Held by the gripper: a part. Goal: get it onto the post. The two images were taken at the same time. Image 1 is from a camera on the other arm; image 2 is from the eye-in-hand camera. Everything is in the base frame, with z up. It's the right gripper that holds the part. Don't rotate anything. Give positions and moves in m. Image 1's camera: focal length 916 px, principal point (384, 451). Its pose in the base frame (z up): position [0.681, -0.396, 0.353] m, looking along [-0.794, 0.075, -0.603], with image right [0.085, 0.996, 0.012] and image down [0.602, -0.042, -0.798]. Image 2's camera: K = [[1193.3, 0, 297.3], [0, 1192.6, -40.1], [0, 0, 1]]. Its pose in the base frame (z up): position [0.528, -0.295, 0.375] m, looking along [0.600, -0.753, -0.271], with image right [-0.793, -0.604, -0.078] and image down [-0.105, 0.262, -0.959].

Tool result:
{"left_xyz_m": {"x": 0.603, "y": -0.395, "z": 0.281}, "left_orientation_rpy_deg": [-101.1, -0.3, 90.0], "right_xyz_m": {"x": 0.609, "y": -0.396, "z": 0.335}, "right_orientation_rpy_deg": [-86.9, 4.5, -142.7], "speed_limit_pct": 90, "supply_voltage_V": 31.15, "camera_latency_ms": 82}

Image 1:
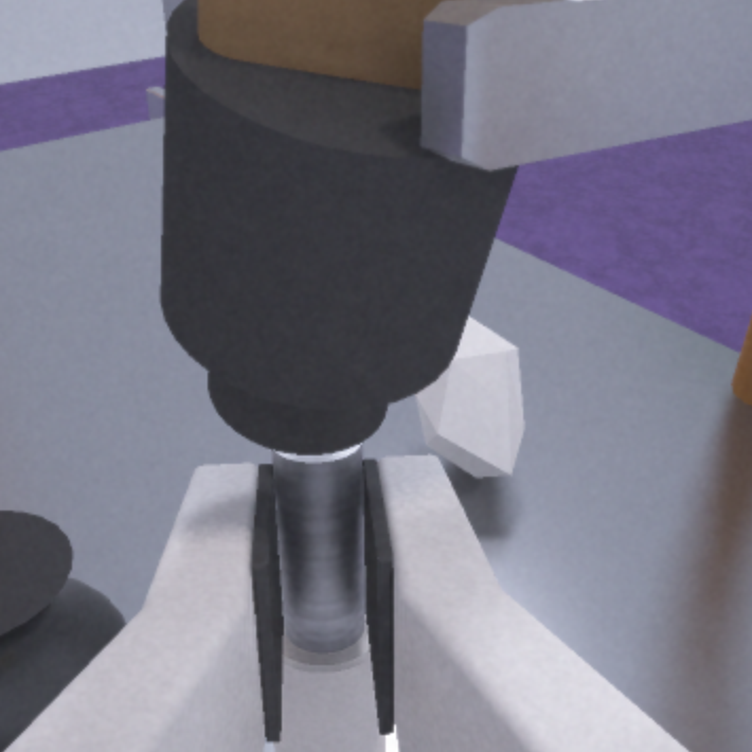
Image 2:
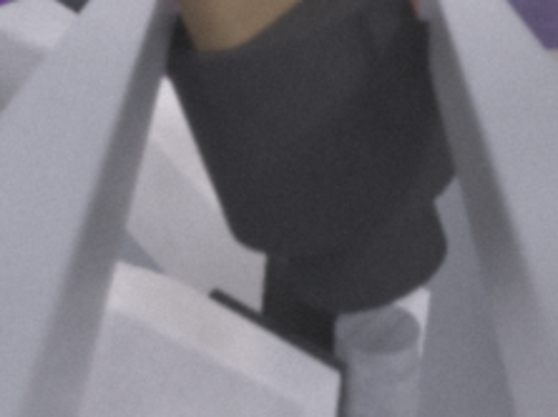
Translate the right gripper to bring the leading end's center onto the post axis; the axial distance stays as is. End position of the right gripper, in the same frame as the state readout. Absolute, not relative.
{"x": 0.607, "y": -0.394, "z": 0.335}
